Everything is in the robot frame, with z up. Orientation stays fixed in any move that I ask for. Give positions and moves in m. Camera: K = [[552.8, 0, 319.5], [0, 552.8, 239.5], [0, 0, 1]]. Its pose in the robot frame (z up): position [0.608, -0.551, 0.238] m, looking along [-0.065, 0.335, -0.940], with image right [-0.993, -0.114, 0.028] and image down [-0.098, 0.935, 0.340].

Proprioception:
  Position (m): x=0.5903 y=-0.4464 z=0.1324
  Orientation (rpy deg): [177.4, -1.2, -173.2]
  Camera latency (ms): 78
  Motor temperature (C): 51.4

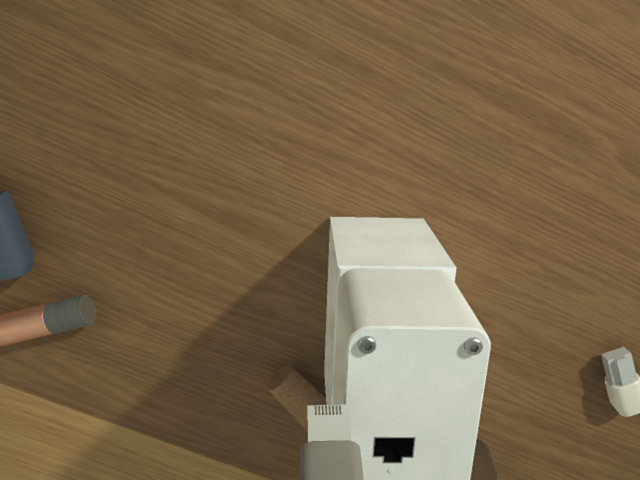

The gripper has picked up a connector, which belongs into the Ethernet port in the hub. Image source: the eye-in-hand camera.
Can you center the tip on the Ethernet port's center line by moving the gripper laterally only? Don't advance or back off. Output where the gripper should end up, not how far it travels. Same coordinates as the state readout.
x=0.5683 y=-0.4339 z=0.1324
